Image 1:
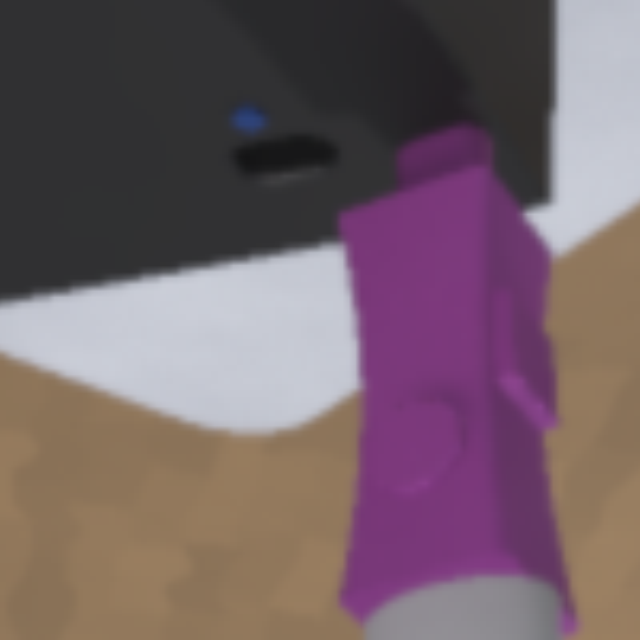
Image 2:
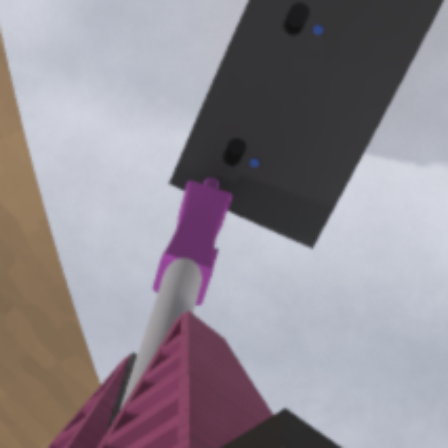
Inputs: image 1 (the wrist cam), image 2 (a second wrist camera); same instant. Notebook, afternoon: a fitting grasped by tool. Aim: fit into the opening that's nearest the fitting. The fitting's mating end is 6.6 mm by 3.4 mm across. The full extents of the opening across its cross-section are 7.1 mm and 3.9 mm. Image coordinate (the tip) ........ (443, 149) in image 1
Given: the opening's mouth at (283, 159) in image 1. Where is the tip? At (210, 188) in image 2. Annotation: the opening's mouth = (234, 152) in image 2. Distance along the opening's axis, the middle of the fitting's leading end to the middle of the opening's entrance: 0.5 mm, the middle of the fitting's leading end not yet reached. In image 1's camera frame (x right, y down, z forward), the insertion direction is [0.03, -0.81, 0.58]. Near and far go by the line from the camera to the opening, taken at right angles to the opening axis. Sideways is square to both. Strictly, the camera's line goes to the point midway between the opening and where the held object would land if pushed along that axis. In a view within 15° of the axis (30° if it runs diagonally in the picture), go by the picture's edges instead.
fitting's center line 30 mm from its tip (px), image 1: (458, 554)
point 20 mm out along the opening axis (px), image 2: (217, 189)
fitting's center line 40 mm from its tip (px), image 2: (176, 300)
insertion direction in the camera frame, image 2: [0.05, -0.29, 0.96]
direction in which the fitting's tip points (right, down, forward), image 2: [0.02, -0.41, 0.91]
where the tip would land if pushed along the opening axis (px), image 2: (210, 187)
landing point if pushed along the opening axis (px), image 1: (443, 143)
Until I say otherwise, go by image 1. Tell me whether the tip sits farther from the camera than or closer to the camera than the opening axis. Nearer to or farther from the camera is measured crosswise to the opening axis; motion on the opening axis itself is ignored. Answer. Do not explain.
closer
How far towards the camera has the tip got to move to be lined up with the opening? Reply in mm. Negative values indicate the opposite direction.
-3
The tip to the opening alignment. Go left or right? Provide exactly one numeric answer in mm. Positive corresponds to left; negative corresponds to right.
+10
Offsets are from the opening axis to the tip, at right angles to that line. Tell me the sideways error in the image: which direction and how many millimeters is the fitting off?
Right, 10 mm
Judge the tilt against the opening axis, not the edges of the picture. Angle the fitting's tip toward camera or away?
toward
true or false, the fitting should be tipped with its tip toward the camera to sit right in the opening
true
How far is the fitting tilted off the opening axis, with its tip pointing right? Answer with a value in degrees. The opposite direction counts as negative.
-3
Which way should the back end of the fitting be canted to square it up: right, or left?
It should be canted left.
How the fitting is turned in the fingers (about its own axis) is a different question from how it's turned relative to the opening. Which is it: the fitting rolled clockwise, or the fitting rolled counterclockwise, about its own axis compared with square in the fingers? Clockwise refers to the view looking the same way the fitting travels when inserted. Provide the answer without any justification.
counterclockwise
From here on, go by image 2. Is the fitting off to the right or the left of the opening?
It's off to the left.
